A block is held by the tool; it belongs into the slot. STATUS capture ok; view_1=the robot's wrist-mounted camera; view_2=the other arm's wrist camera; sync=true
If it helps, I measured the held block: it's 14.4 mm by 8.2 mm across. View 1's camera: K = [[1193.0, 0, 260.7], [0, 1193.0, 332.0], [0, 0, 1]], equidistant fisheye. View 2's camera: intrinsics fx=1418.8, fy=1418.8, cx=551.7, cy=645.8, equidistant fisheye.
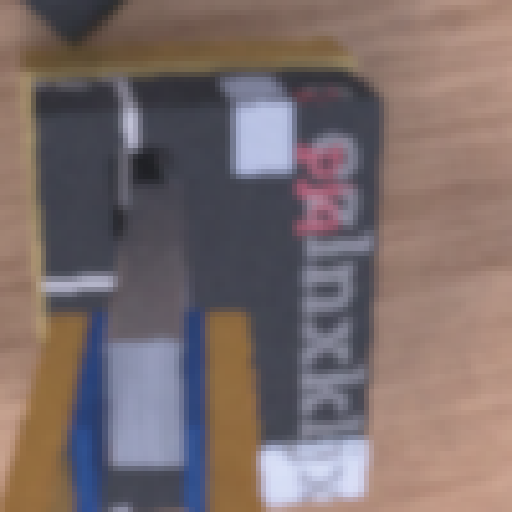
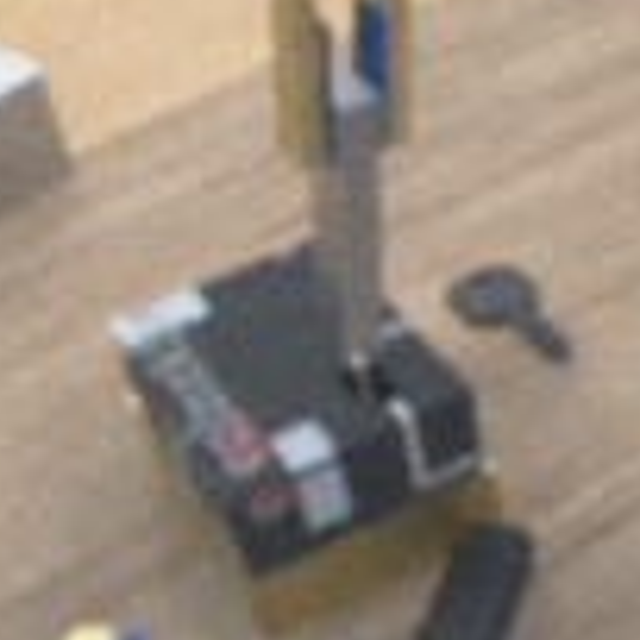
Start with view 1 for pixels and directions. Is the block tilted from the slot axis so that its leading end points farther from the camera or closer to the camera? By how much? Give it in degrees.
4 degrees farther

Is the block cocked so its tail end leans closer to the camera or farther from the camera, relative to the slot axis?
closer

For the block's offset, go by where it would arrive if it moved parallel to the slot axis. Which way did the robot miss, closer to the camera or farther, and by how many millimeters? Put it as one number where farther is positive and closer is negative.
+1.4 mm

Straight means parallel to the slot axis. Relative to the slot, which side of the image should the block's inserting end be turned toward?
Left

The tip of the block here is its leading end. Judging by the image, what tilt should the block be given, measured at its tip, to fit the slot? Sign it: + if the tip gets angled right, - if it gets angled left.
-7°
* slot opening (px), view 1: (141, 196)
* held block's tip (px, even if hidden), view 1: (159, 231)
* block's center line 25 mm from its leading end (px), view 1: (154, 298)
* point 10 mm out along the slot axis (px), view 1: (148, 219)
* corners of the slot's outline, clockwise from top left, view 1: (109, 150), (170, 146), (172, 240), (113, 244)
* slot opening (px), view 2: (370, 385)
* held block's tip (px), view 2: (351, 336)
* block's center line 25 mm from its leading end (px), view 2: (346, 227)
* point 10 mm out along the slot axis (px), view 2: (361, 346)
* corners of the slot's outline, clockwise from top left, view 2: (334, 375), (374, 357), (408, 395), (366, 414)
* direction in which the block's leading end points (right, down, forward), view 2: [-0.06, 0.67, 0.74]
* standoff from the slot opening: 12.3 mm
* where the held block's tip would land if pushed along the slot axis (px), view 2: (362, 385)
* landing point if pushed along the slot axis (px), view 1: (150, 202)

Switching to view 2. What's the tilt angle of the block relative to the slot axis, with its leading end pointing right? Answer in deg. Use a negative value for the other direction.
-8

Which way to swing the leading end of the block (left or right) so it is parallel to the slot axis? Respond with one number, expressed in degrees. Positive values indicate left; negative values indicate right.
-8
